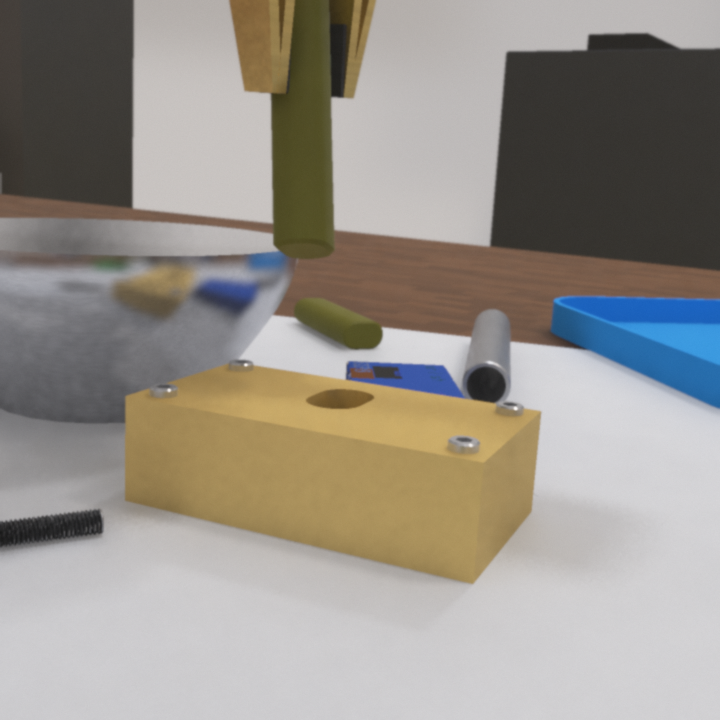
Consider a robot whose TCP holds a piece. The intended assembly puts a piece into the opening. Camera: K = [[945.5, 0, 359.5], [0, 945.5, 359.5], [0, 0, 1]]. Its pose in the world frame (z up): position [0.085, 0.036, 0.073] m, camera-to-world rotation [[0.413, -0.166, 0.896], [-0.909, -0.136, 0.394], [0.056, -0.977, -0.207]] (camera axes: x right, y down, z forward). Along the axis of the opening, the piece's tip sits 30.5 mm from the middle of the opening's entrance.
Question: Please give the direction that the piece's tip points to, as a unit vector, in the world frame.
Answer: [-0.24, -0.20, -0.95]
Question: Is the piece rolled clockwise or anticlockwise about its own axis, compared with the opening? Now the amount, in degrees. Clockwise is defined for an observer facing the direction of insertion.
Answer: 12 degrees anticlockwise
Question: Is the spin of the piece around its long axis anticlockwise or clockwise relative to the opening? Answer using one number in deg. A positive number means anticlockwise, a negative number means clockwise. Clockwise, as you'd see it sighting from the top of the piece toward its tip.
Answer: 12
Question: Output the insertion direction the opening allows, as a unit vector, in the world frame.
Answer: [0.00, 0.00, -1.00]
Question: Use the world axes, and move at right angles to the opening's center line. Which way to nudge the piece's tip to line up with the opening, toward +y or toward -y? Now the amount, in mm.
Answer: 10.0 mm -y
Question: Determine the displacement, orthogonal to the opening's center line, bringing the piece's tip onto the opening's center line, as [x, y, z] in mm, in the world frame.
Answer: [0.2, -10.0, 0.0]
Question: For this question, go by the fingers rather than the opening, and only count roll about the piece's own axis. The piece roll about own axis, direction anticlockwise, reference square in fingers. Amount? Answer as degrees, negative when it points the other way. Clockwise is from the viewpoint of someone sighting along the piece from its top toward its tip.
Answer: 20
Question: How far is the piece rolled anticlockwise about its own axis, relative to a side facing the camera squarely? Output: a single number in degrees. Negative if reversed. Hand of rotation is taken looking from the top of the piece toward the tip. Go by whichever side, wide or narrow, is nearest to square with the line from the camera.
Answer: -15
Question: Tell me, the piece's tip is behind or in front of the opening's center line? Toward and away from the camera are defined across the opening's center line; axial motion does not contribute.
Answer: behind
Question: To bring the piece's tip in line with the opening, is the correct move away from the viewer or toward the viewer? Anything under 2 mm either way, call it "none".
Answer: toward
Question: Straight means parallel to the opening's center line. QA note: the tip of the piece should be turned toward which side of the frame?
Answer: Left
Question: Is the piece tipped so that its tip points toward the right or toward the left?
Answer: Its tip points toward the right.
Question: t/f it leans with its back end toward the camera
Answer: false
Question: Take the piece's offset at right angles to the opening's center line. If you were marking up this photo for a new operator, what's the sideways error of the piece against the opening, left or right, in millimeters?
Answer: Left, 9.1 mm
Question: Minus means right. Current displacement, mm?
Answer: 9.1 mm
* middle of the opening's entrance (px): [340, 398]
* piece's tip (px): [304, 251]
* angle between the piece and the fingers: 21 degrees
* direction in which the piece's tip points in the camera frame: [0.03, 0.99, -0.10]
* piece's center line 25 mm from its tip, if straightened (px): [310, 129]
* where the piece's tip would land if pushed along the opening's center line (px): [298, 391]
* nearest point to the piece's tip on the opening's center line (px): [348, 255]
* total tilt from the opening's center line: 18 degrees
